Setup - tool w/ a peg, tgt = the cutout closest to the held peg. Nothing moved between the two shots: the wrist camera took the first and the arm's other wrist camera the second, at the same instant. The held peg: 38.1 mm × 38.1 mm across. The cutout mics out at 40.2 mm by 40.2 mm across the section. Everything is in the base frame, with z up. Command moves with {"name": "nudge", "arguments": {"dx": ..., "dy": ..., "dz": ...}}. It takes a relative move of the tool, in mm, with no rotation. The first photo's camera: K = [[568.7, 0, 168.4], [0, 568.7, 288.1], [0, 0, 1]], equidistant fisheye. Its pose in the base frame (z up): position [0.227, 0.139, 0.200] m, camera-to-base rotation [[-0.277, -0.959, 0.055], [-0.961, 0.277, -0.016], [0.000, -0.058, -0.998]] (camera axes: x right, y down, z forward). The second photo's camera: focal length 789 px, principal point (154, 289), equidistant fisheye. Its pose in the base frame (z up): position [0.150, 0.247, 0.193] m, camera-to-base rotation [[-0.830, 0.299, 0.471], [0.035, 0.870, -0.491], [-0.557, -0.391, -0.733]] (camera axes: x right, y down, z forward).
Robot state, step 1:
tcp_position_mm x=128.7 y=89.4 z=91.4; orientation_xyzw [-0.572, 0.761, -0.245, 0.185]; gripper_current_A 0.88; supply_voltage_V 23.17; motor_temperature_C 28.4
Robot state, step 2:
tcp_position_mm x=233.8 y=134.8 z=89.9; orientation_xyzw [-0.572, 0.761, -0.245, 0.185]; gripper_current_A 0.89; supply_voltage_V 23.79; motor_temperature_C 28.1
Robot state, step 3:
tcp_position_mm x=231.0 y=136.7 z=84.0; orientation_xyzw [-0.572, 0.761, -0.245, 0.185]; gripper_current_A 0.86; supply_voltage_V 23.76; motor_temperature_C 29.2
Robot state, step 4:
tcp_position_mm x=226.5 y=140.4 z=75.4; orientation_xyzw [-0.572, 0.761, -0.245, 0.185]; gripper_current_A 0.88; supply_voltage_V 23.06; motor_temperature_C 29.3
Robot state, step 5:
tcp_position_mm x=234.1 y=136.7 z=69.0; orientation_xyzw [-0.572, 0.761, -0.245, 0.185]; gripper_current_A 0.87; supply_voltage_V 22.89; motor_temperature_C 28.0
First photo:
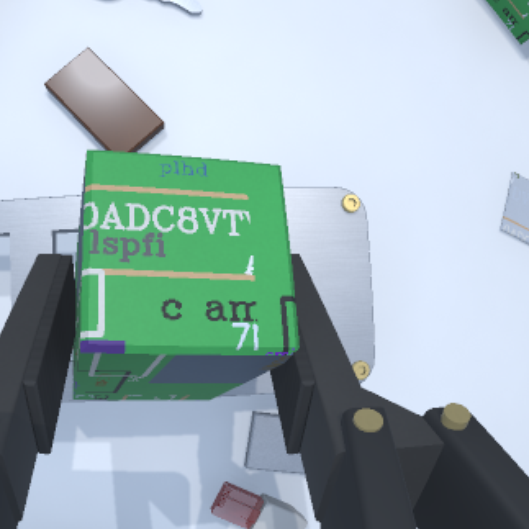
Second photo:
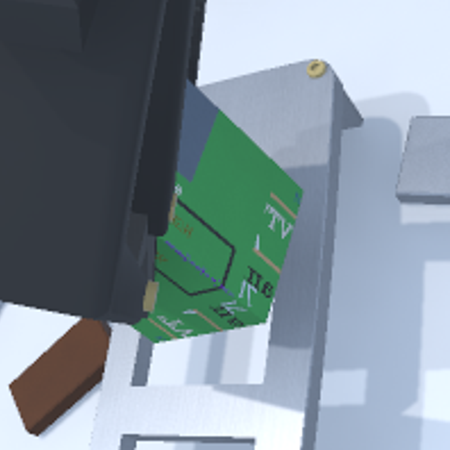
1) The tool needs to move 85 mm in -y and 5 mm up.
{"name": "nudge", "arguments": {"dx": 0.0, "dy": -85.0, "dz": 5.0}}
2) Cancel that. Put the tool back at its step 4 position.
{"name": "nudge", "arguments": {"dx": -7.6, "dy": 3.7, "dz": 6.4}}
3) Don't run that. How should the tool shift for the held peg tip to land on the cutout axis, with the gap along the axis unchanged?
{"name": "nudge", "arguments": {"dx": 13.4, "dy": 3.4, "dz": 0.0}}
